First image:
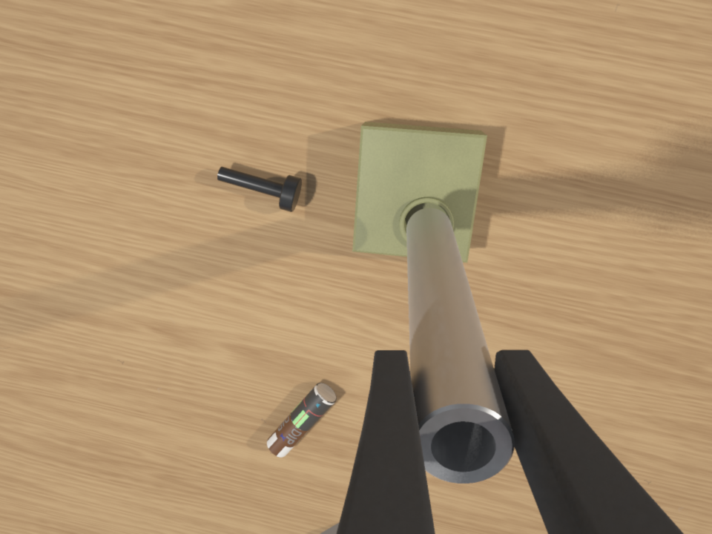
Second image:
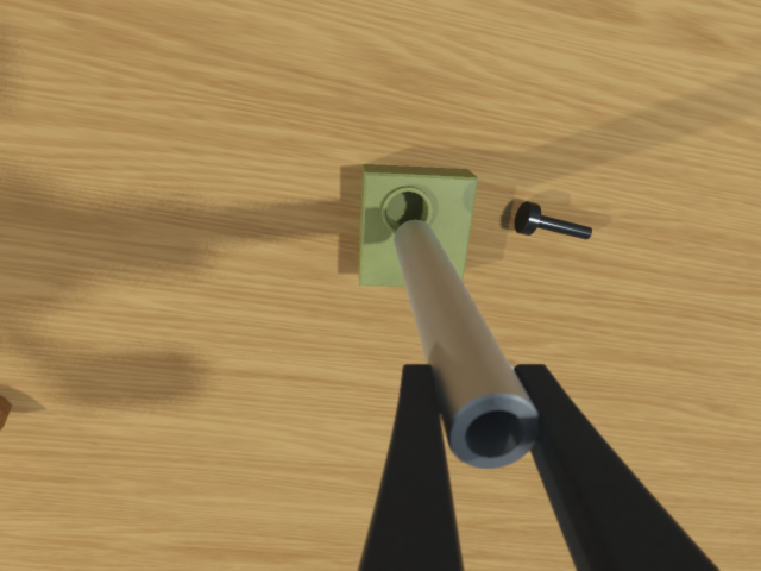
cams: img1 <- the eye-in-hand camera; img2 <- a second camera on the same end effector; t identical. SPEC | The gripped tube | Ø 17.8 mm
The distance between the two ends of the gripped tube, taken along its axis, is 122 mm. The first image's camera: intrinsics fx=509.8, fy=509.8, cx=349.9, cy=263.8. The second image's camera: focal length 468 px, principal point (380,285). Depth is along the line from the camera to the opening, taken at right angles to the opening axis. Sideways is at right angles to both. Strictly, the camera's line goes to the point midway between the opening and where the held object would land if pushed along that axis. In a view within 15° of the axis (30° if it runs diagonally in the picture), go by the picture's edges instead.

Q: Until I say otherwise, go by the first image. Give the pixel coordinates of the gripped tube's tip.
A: (429,229)
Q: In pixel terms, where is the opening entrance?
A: (426,224)
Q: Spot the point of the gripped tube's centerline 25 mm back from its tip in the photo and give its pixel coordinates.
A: (432,252)
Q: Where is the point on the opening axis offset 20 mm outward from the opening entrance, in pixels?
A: (427,238)
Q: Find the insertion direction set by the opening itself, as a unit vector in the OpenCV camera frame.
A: [0.11, -0.34, 0.93]
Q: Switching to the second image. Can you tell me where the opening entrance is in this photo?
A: (407,212)
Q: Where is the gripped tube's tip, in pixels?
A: (414,240)
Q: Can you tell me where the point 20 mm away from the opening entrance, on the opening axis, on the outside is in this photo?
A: (413,225)
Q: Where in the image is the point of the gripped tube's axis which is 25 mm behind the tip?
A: (422,259)
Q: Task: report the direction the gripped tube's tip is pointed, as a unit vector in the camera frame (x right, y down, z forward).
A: [-0.06, -0.39, 0.92]
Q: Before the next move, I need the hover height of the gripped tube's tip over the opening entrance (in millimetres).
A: 24
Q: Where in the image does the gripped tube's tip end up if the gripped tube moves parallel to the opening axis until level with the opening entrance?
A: (407,222)
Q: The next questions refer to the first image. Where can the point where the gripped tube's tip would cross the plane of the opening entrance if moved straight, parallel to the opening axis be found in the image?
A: (427,214)
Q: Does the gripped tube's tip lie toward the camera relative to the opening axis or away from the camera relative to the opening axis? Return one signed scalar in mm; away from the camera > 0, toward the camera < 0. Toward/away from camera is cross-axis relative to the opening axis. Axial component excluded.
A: -5
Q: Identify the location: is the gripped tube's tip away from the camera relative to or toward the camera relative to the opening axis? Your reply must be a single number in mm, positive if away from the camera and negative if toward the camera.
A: -5
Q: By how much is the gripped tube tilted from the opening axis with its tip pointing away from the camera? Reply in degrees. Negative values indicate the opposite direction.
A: -2
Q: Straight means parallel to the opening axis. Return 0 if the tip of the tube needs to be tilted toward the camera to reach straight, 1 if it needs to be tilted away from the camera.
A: 1
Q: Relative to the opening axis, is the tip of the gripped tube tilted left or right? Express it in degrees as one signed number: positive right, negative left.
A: -1
